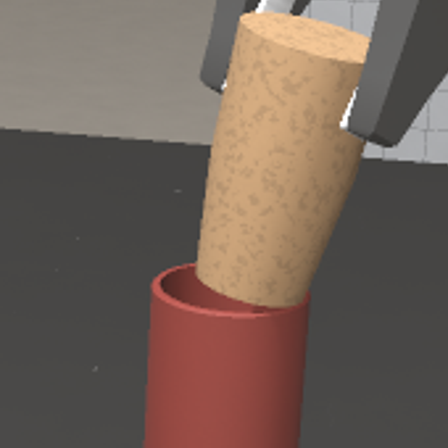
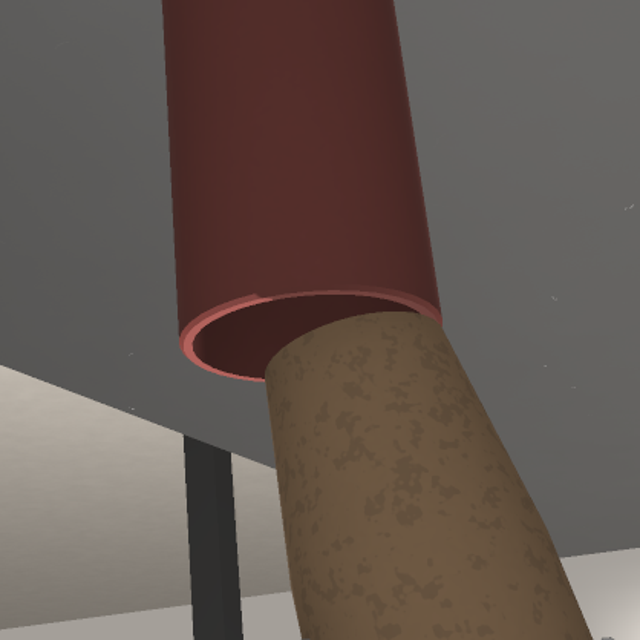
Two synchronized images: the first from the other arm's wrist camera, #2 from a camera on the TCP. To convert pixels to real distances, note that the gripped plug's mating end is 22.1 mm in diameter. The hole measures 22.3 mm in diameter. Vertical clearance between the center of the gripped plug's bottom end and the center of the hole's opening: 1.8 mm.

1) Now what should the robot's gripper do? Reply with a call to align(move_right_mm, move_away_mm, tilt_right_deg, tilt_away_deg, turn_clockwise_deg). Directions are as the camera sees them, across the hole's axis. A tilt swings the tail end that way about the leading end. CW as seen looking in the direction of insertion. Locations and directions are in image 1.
align(-2.9, 3.0, -11, 0, 0)
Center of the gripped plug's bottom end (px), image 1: (249, 283)
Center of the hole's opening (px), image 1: (231, 287)
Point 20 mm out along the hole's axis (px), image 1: (238, 163)
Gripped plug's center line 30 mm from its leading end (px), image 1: (299, 100)
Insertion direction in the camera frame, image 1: [-0.04, 0.94, 0.35]
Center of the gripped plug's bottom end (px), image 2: (353, 358)
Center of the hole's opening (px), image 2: (308, 340)
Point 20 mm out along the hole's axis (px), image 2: (329, 551)
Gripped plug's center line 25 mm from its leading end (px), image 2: (434, 619)
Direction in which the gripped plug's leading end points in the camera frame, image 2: [-0.15, -0.84, 0.53]
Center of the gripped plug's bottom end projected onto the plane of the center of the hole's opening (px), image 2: (351, 340)
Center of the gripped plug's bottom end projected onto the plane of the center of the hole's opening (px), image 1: (249, 294)

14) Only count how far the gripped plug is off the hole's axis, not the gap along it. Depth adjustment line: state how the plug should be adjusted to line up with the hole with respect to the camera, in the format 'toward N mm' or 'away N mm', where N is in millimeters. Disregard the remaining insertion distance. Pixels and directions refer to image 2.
toward 1.1 mm

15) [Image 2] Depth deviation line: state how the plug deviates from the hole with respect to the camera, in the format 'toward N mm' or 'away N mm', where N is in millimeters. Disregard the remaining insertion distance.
away 1.1 mm
